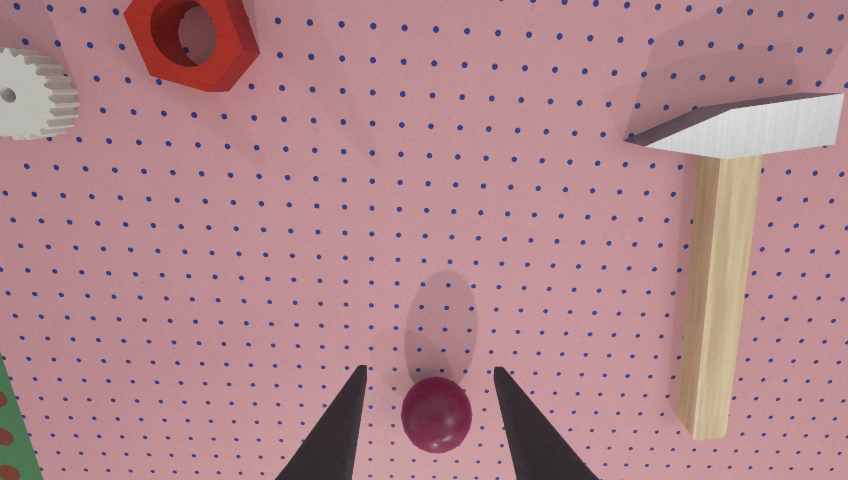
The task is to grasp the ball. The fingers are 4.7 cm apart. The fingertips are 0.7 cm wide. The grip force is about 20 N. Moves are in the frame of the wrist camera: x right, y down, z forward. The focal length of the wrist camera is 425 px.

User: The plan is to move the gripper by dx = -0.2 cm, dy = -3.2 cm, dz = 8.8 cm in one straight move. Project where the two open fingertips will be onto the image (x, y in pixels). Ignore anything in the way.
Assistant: (384, 269) and (465, 270)

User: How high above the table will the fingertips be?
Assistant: -2.4 cm

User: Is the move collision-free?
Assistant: No.

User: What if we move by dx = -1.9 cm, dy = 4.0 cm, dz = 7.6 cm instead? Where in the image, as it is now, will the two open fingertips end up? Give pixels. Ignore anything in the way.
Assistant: (351, 402) and (437, 403)

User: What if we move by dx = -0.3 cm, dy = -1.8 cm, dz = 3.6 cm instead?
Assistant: (371, 307) and (474, 308)

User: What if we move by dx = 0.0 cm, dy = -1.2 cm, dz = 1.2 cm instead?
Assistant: (371, 331) and (488, 332)

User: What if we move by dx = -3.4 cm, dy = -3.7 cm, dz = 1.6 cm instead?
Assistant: (289, 268) and (405, 269)
